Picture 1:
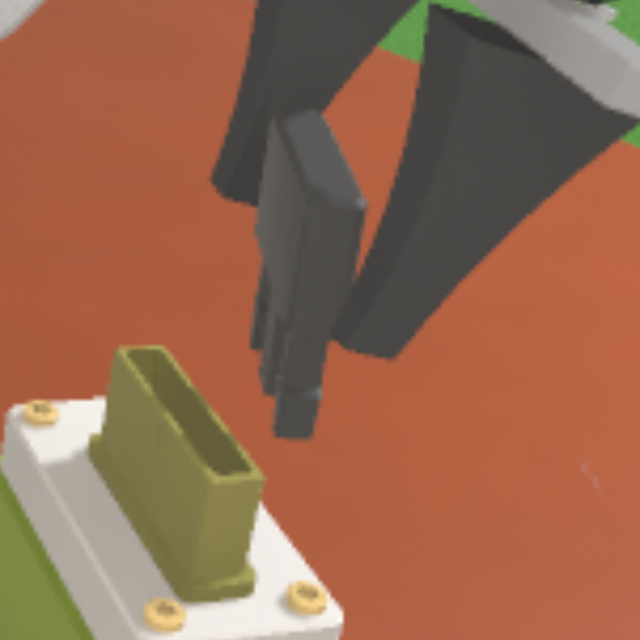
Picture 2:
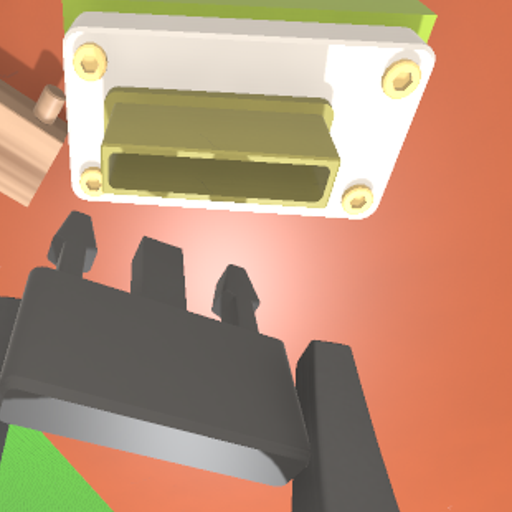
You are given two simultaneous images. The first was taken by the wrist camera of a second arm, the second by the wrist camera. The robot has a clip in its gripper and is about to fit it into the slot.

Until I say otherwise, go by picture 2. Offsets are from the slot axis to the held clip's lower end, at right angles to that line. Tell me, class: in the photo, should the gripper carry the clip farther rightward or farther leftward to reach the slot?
It should carry it farther rightward.

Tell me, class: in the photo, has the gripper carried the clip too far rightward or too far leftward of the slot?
It has carried it too far leftward.

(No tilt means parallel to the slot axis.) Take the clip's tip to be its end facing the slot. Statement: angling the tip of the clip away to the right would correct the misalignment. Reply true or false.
true

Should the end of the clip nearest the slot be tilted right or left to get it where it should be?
right

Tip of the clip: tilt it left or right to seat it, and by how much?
Right by 4°

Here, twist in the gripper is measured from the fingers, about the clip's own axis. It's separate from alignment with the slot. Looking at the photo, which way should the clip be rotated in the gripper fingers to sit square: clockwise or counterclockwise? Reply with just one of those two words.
counterclockwise

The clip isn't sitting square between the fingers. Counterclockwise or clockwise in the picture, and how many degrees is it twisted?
Clockwise, 17°

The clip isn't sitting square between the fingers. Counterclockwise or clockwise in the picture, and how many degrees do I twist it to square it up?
Counterclockwise, 17°

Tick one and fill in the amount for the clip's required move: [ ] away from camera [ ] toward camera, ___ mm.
Toward camera, 10 mm

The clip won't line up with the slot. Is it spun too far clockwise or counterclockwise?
It's spun 19° too far clockwise.

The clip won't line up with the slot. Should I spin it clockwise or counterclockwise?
Spin it 19° counterclockwise.
